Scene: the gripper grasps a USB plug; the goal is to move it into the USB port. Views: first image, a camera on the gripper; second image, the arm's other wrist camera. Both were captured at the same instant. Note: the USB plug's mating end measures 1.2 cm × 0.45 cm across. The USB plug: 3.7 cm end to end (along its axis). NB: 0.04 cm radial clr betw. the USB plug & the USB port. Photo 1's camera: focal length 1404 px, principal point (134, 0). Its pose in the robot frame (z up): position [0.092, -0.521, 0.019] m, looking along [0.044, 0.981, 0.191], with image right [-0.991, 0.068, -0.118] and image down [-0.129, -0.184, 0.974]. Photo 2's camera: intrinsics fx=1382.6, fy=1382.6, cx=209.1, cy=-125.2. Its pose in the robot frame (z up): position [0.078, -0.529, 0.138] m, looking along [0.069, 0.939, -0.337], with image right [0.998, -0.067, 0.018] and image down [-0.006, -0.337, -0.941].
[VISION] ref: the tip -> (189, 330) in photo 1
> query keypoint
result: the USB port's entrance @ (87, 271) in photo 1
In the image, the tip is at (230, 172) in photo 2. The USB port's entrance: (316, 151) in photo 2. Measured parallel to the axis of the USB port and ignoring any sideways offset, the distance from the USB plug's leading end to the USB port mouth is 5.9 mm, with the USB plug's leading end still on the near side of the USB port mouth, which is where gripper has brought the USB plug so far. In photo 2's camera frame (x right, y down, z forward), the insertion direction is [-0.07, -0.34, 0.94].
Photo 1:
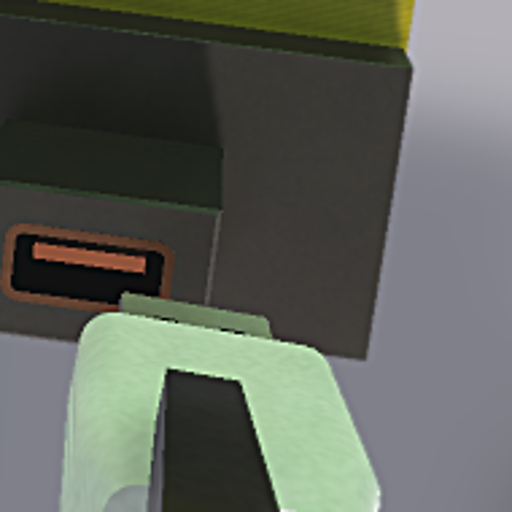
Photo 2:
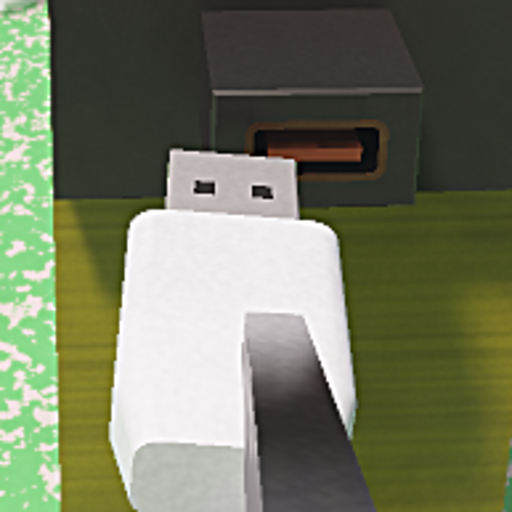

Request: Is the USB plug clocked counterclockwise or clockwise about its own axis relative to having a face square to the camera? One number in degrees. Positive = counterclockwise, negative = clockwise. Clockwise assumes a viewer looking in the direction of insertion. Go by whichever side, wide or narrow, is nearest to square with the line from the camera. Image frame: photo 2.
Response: -6

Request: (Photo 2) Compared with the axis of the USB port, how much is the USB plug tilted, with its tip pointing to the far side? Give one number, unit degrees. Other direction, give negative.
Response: -4

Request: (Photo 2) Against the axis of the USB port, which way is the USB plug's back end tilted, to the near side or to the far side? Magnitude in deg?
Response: 4° to the far side

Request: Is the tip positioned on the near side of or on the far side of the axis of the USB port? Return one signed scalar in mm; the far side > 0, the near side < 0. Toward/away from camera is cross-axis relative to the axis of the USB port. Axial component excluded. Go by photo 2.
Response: -3

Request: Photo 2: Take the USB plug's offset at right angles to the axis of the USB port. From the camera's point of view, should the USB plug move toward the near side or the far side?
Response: Toward the far side.

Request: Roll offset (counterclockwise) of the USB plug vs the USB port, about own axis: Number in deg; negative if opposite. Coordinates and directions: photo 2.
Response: -4

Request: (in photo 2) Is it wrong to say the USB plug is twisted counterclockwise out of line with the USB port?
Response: Yes

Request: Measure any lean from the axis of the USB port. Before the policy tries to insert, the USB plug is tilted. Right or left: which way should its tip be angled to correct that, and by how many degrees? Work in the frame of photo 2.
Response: Left, 5 degrees
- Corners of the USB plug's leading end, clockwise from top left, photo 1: (121, 290), (267, 317), (256, 369), (111, 343)
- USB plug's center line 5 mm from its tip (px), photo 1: (193, 352)
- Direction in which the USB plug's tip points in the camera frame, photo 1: [-0.02, -0.11, 0.99]
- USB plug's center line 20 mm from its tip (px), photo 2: (231, 318)
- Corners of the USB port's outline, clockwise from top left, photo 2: (253, 129), (380, 127), (377, 172), (252, 175)
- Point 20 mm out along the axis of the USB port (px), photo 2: (347, 271)
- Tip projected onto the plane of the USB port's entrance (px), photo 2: (226, 140)
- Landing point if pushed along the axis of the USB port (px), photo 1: (191, 301)

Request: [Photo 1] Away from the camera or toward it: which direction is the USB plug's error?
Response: Away from the camera.

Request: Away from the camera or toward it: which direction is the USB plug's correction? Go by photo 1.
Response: Toward the camera.
